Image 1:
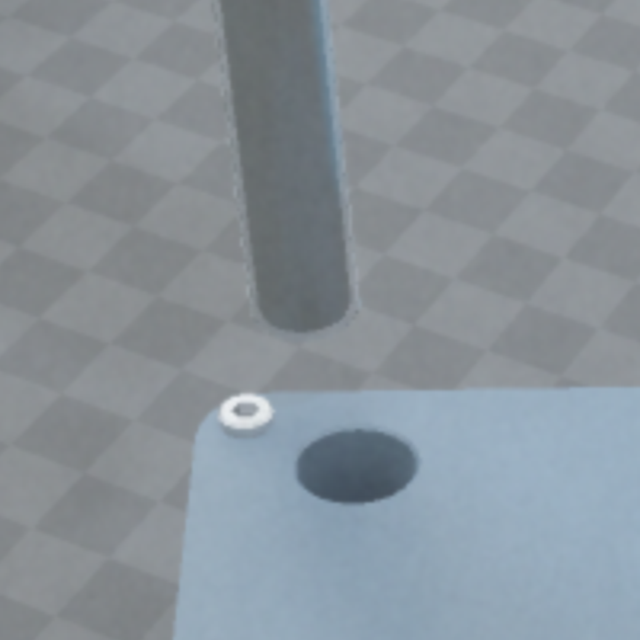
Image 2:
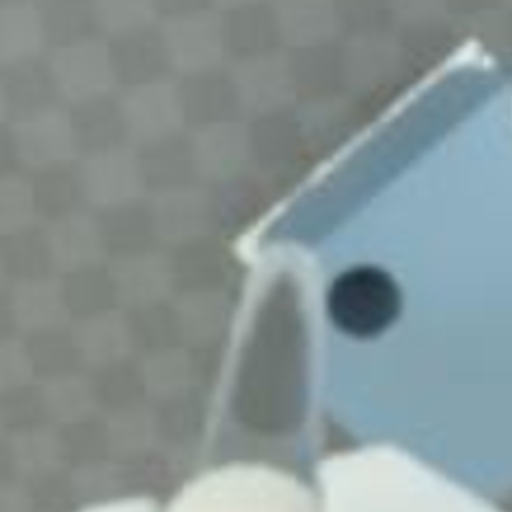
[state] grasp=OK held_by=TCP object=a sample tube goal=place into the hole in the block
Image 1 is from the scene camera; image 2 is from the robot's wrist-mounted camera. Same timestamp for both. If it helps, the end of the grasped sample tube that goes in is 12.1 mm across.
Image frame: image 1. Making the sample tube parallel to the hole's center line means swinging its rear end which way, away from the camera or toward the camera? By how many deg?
Toward, 3°
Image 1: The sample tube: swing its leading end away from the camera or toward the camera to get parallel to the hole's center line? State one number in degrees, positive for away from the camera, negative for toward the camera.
3
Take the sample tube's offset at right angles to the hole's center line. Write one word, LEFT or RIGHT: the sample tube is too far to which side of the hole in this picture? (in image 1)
LEFT
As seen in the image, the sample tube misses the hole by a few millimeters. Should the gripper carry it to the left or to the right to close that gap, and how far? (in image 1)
To the right, 5 mm
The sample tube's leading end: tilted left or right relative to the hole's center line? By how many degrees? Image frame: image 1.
Right, 2°
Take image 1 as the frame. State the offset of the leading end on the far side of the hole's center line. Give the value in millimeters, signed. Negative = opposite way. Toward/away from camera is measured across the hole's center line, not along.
15
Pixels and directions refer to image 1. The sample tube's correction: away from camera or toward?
Toward the camera.
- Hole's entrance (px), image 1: x=356, y=463
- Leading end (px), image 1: x=306, y=315
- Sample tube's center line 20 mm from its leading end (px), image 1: x=288, y=161
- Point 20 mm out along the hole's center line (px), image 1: x=348, y=317
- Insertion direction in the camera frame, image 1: [-0.06, 0.78, 0.62]
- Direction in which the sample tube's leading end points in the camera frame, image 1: [-0.01, 0.81, 0.58]
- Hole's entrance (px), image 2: x=364, y=303
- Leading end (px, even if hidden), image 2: x=285, y=276
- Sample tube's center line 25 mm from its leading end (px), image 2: x=279, y=321
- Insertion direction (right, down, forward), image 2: [0.02, -0.42, 0.91]
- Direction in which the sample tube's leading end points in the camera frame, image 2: [0.09, -0.41, 0.91]
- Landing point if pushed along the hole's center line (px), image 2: x=284, y=261
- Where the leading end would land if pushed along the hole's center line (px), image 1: x=310, y=383
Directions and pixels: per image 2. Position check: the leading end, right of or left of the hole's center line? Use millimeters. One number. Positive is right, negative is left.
-12
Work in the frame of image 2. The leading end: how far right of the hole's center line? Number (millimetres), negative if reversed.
-12
